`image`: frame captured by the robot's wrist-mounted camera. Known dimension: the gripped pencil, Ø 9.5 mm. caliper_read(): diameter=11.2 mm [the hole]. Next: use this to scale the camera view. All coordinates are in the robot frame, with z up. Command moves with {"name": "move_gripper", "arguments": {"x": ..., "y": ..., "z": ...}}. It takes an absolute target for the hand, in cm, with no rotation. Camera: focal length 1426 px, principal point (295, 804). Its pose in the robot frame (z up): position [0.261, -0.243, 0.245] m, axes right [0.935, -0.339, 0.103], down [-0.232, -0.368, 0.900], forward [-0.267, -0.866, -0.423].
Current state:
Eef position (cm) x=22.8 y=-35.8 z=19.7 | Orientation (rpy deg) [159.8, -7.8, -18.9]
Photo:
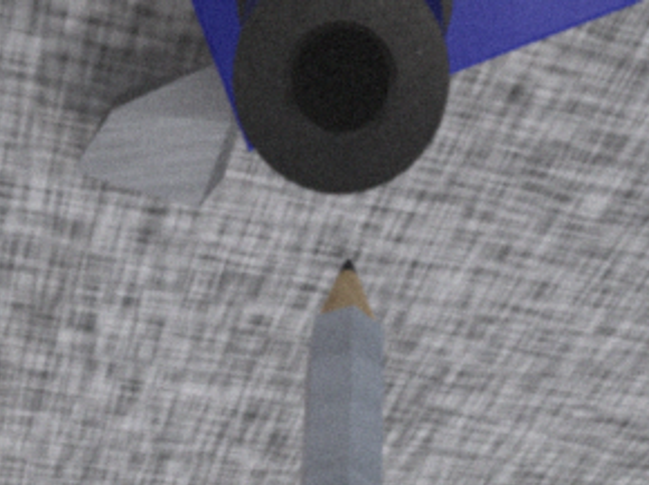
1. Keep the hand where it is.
{"name": "move_gripper", "arguments": {"x": 22.8, "y": -35.8, "z": 19.7}}
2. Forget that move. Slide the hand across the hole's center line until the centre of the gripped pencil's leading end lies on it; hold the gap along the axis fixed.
{"name": "move_gripper", "arguments": {"x": 23.4, "y": -34.0, "z": 18.9}}
